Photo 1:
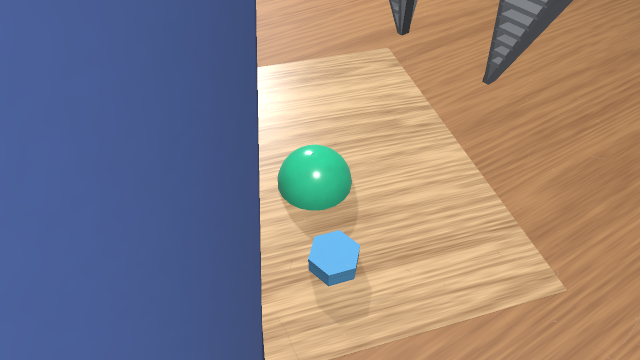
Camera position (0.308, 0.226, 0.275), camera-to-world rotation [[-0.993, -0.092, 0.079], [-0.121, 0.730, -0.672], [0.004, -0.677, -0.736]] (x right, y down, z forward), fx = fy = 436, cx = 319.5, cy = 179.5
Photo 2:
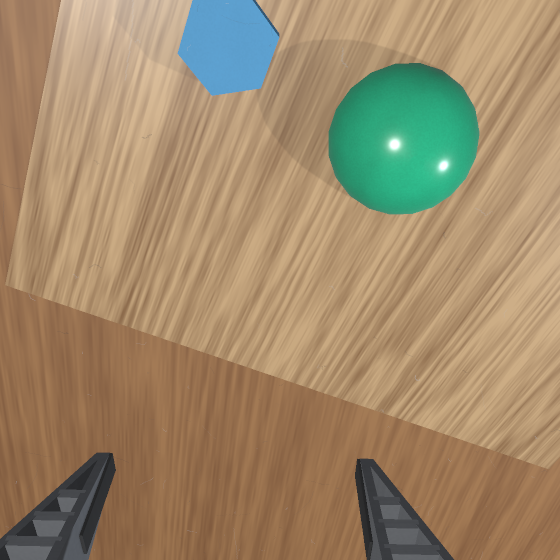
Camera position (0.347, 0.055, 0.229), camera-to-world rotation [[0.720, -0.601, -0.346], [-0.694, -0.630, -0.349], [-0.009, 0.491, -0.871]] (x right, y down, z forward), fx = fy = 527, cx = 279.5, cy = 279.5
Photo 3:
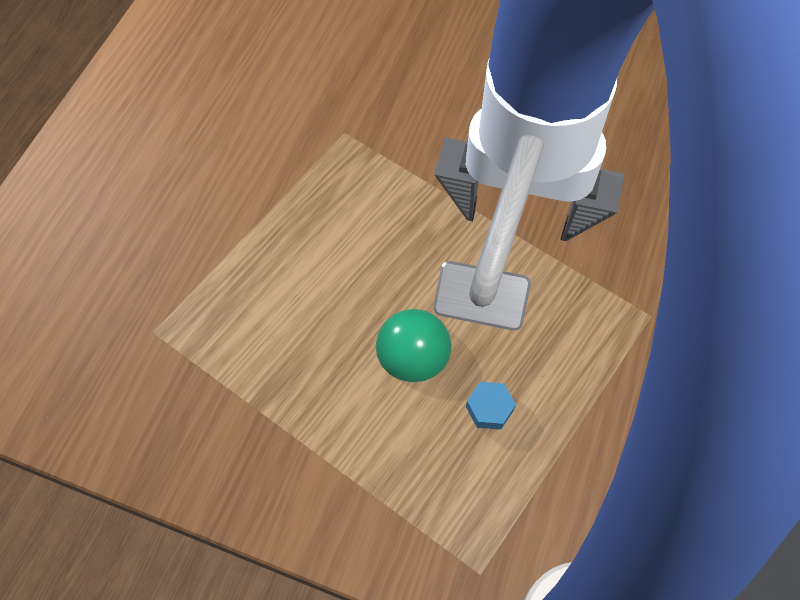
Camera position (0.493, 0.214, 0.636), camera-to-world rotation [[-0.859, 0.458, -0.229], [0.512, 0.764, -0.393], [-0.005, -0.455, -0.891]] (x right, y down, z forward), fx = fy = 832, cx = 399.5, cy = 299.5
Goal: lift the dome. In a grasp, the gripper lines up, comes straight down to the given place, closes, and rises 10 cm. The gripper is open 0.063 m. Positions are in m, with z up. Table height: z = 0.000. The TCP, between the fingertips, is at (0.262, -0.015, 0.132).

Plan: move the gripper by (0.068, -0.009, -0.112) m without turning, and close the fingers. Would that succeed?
No.

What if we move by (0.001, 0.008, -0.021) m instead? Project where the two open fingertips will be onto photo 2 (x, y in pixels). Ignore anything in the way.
(113, 387) and (330, 393)

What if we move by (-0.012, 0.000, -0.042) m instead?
(126, 378) and (312, 383)

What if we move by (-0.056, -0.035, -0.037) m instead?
(125, 502) and (290, 506)

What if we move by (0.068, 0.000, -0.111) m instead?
(297, 159) and (455, 163)

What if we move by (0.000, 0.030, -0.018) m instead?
(44, 353) and (277, 359)

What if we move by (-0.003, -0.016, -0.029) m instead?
(174, 421) and (370, 425)
